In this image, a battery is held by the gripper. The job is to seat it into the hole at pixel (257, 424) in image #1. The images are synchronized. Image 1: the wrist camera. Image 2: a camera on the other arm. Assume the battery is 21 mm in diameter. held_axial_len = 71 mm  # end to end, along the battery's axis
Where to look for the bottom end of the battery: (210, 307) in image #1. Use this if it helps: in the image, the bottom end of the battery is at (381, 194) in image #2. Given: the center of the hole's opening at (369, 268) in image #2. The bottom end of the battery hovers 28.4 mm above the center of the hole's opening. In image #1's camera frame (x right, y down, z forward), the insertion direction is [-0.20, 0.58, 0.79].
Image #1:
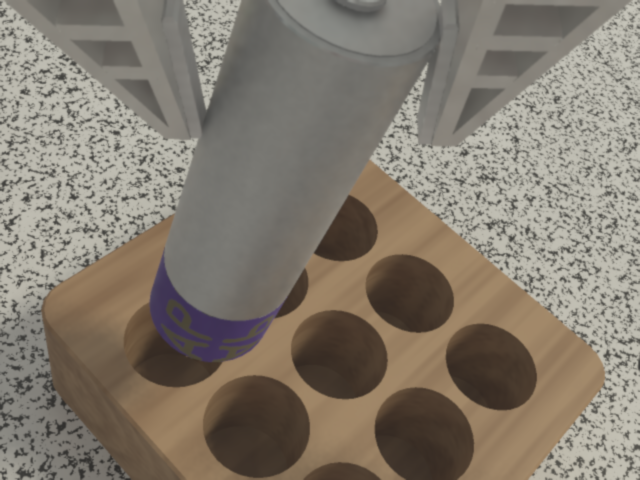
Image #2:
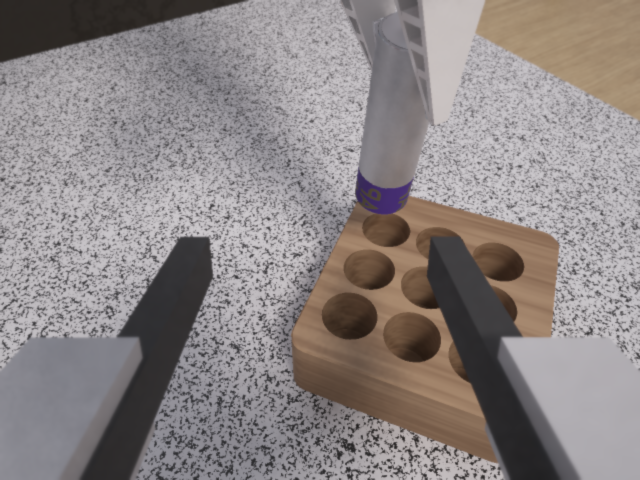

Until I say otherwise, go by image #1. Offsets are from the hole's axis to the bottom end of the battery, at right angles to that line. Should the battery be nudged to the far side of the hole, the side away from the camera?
No

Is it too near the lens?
No

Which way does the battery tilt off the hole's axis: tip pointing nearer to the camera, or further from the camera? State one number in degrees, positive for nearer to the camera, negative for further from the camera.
0

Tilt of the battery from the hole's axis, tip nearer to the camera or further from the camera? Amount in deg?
0°
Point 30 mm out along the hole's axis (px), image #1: (281, 354)
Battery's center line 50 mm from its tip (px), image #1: (295, 117)
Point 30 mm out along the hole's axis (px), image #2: (376, 218)
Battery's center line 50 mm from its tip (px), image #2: (403, 89)
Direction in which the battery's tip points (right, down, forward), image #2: [-0.03, 0.57, 0.82]
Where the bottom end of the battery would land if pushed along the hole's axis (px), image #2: (374, 242)
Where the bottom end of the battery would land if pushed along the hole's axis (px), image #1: (197, 378)

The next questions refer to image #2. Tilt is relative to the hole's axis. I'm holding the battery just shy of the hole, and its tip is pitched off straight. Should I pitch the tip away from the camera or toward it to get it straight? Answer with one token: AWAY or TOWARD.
TOWARD

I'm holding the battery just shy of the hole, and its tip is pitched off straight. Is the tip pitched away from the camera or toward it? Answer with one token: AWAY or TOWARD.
AWAY
